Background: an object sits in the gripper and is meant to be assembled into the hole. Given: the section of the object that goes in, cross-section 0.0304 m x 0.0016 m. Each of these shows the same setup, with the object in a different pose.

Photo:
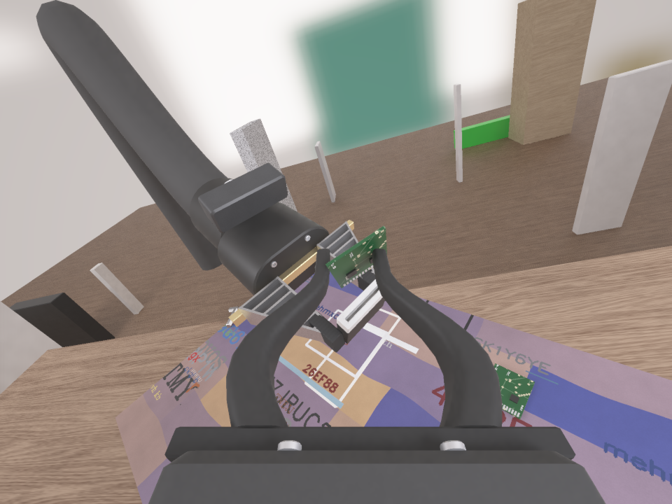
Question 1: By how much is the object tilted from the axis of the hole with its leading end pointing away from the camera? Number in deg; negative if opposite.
13.7
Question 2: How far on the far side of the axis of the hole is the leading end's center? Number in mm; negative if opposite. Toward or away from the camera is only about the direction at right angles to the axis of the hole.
6
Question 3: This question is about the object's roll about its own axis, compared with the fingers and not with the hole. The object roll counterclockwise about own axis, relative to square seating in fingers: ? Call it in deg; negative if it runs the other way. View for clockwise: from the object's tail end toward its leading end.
32.0
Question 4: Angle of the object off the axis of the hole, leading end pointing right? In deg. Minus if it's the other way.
7.8
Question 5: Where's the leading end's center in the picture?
(363, 272)
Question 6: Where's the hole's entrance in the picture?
(363, 301)
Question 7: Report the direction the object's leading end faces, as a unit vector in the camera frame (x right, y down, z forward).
[0.19, 0.38, 0.91]

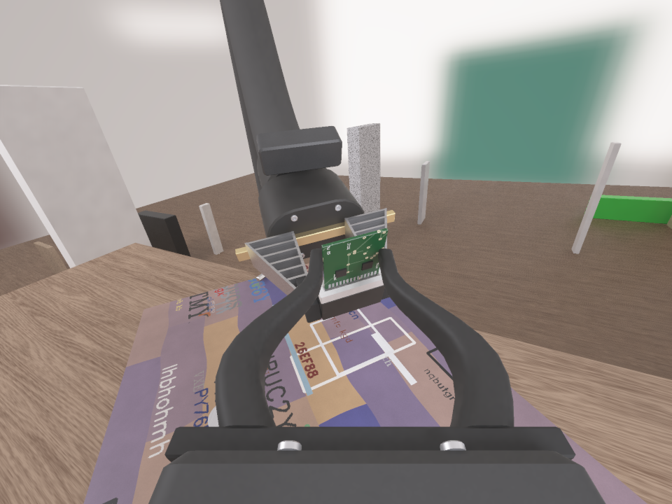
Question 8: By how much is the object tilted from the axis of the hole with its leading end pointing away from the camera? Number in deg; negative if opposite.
0.0
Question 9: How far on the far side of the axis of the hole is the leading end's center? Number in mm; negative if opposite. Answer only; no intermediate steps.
0
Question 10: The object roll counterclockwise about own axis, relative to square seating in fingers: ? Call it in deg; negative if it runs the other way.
18.8
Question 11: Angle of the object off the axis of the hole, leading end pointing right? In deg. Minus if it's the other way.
0.1
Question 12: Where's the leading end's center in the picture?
(351, 280)
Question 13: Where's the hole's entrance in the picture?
(352, 280)
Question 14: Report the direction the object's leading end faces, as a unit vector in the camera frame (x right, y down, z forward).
[0.00, 0.60, 0.80]

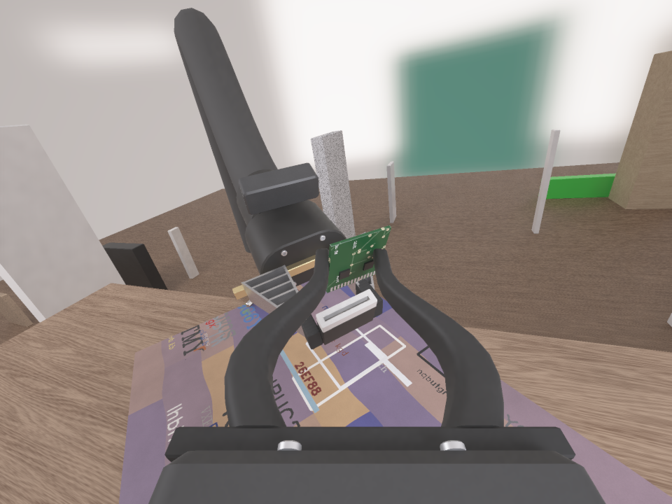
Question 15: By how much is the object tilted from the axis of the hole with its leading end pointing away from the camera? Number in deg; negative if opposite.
-3.2
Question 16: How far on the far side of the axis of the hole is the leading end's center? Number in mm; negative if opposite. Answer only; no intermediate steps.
1
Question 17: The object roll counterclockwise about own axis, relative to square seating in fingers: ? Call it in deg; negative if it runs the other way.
26.7
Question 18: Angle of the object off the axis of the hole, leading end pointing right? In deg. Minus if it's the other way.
-4.6
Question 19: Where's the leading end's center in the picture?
(351, 282)
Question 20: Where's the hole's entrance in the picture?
(347, 307)
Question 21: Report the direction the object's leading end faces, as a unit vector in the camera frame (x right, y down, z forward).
[-0.07, 0.65, 0.76]

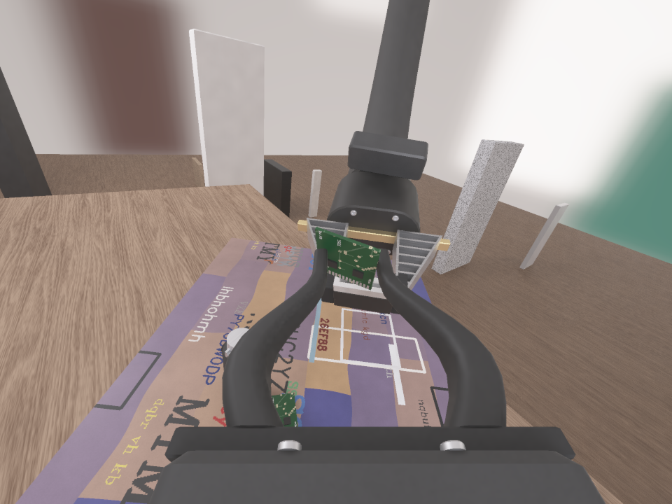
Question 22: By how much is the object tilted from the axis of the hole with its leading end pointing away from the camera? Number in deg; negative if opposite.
0.8
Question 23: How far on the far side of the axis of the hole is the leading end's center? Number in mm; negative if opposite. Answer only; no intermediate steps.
-8
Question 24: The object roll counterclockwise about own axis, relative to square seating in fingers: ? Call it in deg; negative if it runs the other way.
-24.5
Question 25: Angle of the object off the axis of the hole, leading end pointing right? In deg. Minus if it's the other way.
-0.3
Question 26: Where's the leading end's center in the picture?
(345, 278)
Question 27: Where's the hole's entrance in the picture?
(365, 283)
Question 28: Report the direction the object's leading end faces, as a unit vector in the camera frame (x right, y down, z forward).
[0.00, 0.56, 0.83]

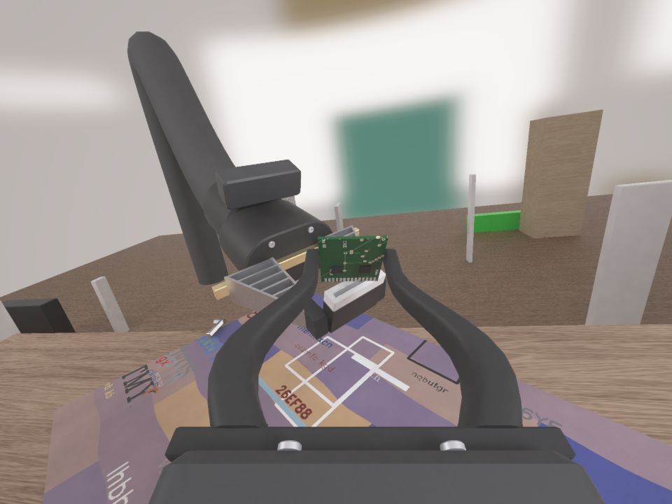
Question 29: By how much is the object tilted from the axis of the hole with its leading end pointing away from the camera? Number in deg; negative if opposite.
11.4
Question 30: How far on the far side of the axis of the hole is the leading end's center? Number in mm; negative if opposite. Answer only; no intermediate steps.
-5
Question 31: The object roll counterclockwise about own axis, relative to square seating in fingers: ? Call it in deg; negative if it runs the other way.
1.1
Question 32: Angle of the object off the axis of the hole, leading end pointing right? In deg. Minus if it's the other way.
2.8
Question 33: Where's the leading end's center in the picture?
(349, 280)
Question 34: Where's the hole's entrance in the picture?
(356, 282)
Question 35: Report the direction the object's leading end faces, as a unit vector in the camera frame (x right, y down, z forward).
[0.00, 0.60, 0.80]

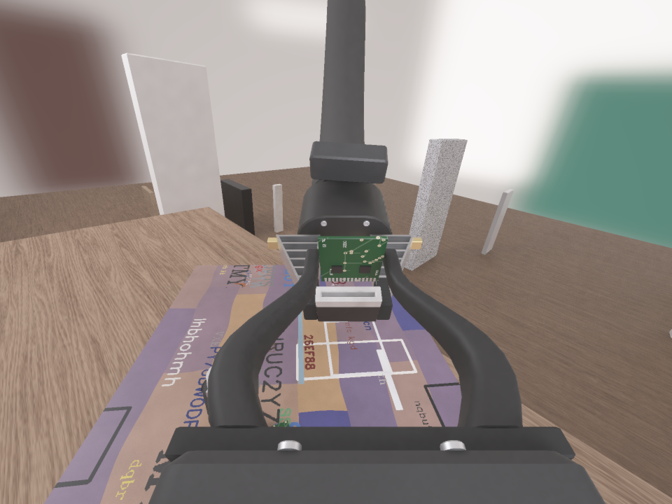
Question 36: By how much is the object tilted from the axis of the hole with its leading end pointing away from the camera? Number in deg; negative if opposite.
0.0
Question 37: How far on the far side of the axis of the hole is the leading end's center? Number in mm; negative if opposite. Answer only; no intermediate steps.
0
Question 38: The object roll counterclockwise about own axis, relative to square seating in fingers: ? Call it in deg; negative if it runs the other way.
0.0
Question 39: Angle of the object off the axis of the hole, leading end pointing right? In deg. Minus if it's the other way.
0.0
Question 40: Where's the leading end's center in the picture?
(349, 280)
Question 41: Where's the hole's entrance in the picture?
(348, 293)
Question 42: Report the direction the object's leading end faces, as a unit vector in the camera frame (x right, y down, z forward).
[0.00, 0.60, 0.80]

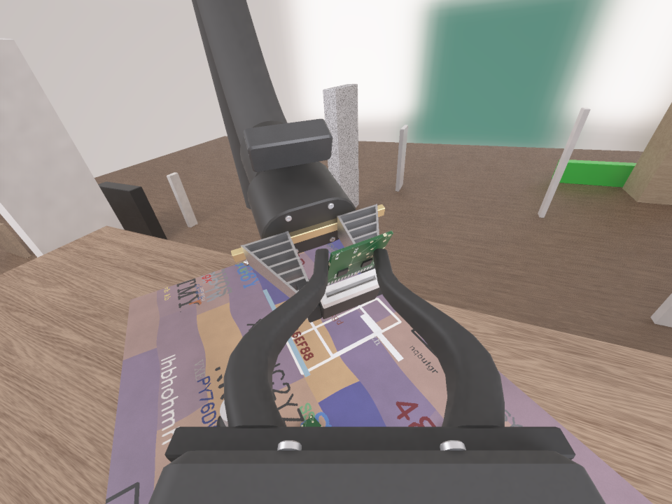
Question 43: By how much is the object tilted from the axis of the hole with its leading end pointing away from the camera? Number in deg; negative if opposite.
0.0
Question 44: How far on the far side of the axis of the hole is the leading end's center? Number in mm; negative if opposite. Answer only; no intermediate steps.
0
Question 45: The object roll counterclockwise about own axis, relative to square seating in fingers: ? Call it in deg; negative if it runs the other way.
25.8
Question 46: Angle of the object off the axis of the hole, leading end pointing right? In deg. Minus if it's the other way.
-5.1
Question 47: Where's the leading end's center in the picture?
(348, 275)
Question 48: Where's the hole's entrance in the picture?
(351, 285)
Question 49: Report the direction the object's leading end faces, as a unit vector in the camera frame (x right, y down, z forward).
[-0.14, 0.47, 0.87]

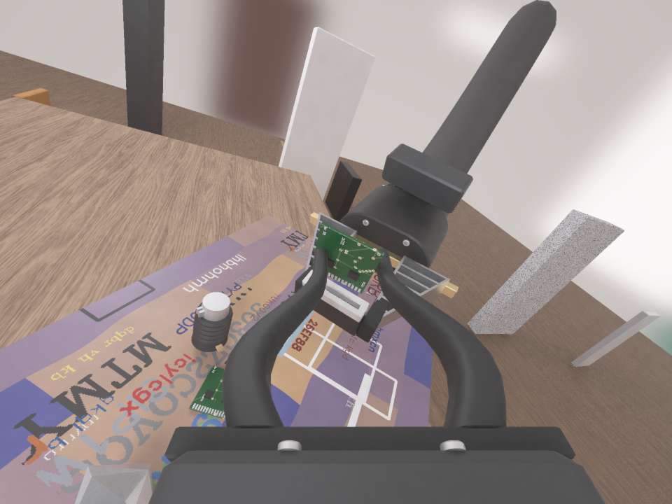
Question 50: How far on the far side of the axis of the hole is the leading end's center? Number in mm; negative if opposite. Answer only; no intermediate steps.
3
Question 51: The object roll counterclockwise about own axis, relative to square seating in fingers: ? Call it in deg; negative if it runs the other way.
-26.4
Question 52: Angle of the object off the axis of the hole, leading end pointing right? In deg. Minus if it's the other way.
-6.7
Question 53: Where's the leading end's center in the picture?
(337, 279)
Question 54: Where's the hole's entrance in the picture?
(335, 292)
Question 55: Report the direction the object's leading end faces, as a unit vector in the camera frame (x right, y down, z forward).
[-0.18, 0.58, 0.79]
